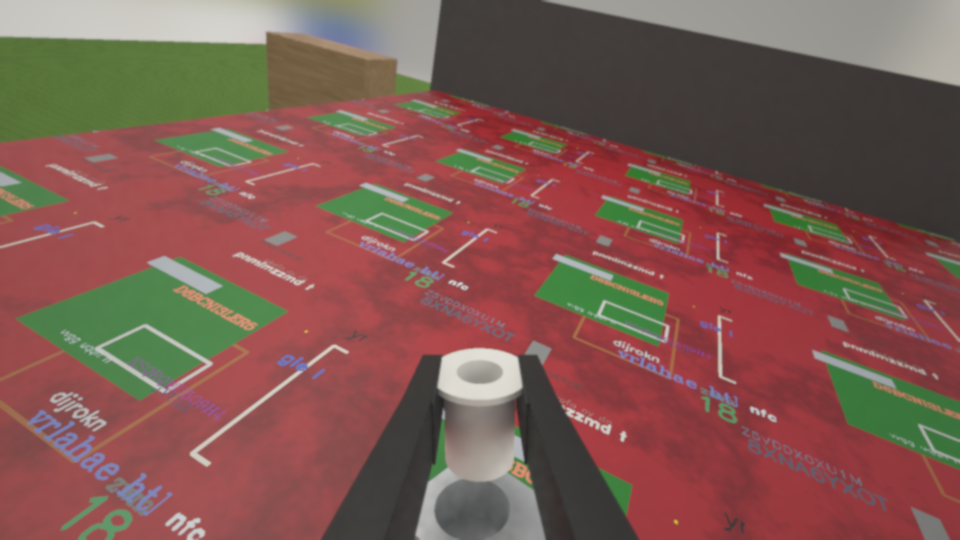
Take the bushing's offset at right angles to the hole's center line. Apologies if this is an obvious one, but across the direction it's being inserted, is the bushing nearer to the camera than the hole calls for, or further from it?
further

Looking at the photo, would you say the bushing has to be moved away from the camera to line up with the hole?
No

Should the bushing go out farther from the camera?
No

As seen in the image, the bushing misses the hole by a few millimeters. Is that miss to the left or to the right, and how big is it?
To the right, 2.4 mm

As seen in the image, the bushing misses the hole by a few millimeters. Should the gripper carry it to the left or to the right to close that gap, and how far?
To the left, 2.4 mm

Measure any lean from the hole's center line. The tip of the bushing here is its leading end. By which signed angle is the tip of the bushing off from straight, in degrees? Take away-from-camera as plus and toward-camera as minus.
-3°
